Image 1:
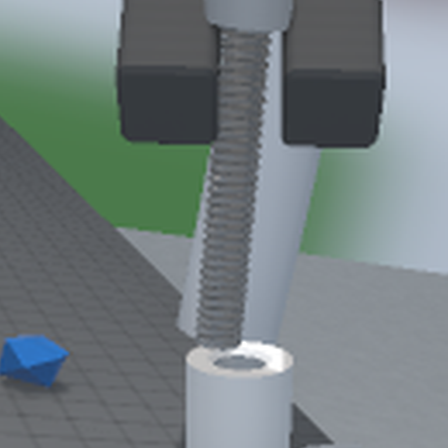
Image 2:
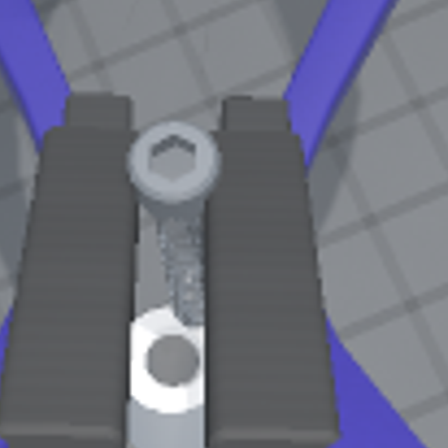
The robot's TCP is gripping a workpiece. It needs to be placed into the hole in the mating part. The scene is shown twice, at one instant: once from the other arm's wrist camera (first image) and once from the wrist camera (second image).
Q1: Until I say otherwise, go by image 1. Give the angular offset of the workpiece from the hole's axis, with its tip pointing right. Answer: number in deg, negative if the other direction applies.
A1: -4
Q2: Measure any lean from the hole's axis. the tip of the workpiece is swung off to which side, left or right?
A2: left
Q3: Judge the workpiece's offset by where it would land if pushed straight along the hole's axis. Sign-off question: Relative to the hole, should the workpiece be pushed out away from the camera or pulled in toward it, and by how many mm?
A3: Out away from the camera, 4.5 mm
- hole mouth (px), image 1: [240, 358]
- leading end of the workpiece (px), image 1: [217, 342]
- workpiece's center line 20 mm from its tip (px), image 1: [236, 140]
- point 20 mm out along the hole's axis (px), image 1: [245, 165]
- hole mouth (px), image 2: [172, 358]
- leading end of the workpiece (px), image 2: [195, 307]
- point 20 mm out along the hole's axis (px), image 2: [173, 291]
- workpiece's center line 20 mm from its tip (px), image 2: [183, 228]
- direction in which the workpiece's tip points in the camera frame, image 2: [0.07, 0.46, 0.89]
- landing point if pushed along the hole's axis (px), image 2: [195, 317]
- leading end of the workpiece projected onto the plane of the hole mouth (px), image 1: [217, 372]
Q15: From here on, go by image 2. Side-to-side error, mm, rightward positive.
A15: 2.2 mm
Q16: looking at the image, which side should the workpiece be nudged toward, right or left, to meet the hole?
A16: left
